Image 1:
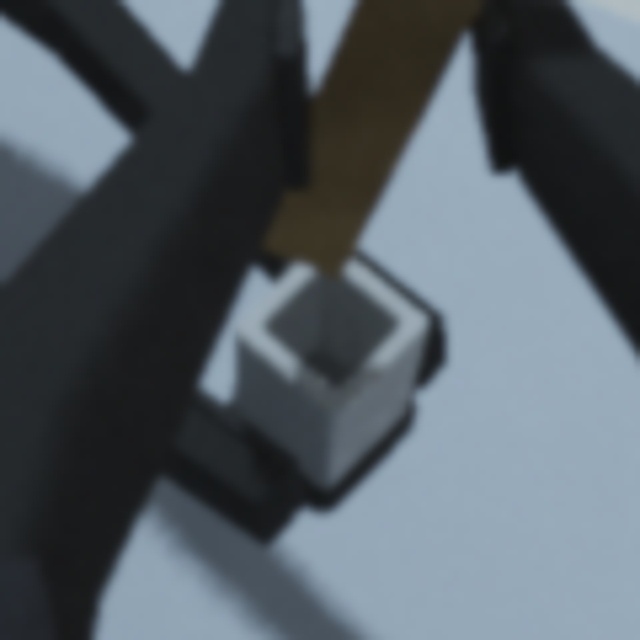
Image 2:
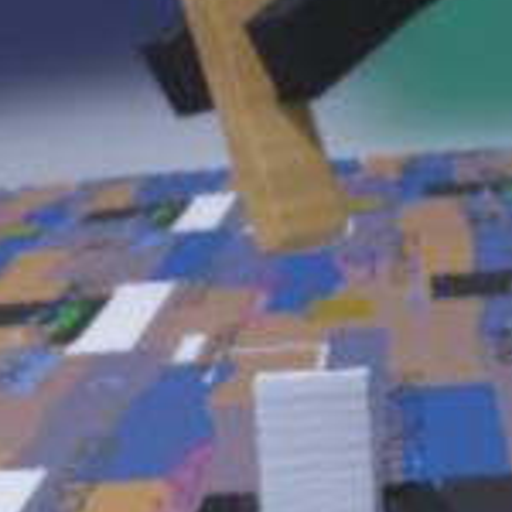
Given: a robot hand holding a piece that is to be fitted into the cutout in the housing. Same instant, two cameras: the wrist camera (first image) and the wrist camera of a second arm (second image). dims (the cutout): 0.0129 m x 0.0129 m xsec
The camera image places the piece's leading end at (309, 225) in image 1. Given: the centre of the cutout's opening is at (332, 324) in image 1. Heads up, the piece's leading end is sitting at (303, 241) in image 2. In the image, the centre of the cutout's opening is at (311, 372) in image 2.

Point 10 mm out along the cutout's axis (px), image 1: (336, 290)
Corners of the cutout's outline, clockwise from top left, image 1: (258, 326), (327, 259), (405, 322), (336, 391)
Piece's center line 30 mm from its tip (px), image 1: (384, 67)
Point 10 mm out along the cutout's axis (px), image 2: (307, 308)
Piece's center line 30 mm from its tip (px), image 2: (248, 64)
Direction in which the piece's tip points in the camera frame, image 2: [0.28, 0.96, -0.10]
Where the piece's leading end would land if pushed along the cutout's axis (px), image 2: (312, 372)
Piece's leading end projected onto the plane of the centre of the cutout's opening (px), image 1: (301, 300)
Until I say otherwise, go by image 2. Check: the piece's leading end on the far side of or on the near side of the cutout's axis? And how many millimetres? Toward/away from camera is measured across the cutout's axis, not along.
Near side, 5 mm
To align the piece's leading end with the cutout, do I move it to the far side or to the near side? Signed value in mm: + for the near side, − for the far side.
-5
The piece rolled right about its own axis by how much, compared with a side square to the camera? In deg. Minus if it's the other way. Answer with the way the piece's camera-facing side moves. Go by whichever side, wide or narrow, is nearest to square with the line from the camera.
25
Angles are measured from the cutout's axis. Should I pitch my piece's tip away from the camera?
Yes.
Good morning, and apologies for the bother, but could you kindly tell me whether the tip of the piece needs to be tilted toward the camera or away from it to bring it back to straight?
Away
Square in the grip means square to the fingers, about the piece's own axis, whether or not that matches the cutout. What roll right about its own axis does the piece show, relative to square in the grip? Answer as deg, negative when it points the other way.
-20
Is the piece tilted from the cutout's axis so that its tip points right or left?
Right
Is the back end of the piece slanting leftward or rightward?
It slants leftward.
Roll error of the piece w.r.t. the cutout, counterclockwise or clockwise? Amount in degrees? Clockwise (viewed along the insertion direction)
Counterclockwise, 23°
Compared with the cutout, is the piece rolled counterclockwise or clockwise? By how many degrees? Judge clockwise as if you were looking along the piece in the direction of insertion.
Counterclockwise, 23°
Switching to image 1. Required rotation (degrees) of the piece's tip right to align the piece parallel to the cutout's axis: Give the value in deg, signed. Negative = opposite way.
11
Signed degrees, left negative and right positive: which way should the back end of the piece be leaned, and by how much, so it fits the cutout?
-11°
